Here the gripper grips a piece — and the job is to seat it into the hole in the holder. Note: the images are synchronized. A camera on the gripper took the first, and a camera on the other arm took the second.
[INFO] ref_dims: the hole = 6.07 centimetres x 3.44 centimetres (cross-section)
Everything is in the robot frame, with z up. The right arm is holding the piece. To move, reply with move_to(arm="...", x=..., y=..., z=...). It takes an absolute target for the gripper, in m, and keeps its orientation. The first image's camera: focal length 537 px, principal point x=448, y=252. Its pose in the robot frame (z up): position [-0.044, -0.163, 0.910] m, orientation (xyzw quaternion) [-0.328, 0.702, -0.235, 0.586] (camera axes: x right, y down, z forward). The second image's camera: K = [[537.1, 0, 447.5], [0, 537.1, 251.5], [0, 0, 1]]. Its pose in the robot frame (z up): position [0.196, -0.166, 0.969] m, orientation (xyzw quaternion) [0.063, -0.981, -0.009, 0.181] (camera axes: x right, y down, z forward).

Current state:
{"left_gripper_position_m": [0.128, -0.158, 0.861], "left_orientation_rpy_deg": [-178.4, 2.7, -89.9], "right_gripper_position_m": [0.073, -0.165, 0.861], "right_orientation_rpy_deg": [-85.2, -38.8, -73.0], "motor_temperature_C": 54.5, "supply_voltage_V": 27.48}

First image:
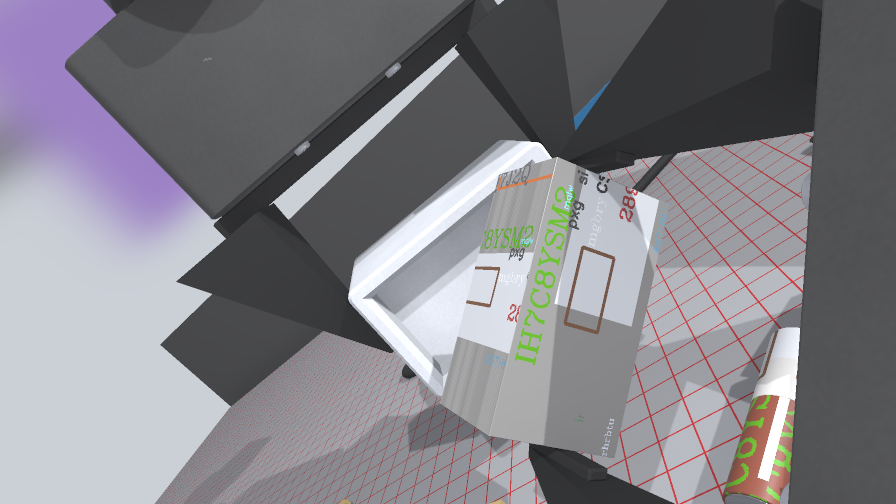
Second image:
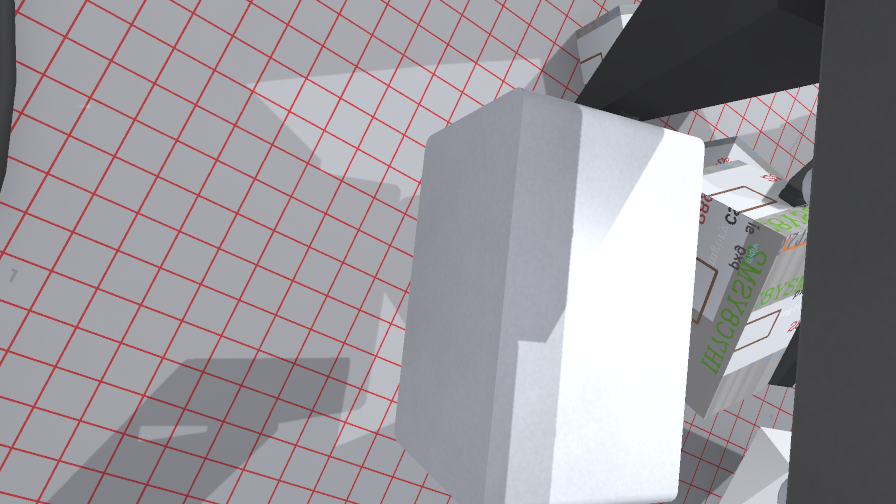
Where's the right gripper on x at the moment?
0.073
